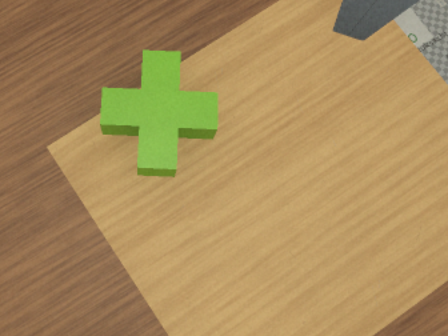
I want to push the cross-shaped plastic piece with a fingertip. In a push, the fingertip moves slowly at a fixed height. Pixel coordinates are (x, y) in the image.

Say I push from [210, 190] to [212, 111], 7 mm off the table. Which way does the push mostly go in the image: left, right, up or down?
up

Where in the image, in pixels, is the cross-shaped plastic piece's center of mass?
[158, 114]

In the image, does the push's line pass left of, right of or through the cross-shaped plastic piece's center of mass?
Right of it

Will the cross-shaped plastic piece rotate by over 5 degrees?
Yes.
